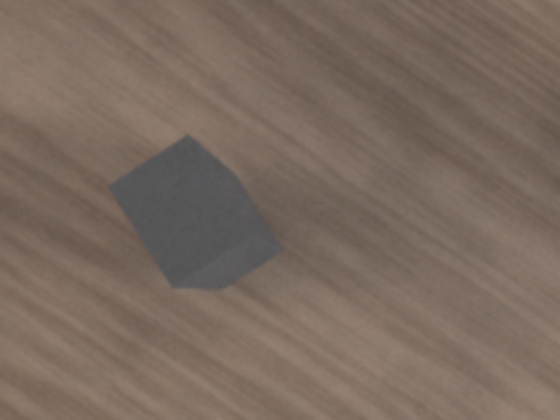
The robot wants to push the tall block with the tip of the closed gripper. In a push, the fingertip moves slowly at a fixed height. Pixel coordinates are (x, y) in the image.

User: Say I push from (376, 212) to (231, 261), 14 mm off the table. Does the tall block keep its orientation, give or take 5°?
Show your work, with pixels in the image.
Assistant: In the image, it goes mostly left.
The center of mass is at (208, 222). Projected to the push's height, it's at (224, 229).
The push's line passes below the center of mass.
Pushing left, below the center of mass, turns it clockwise.
Answer: No.
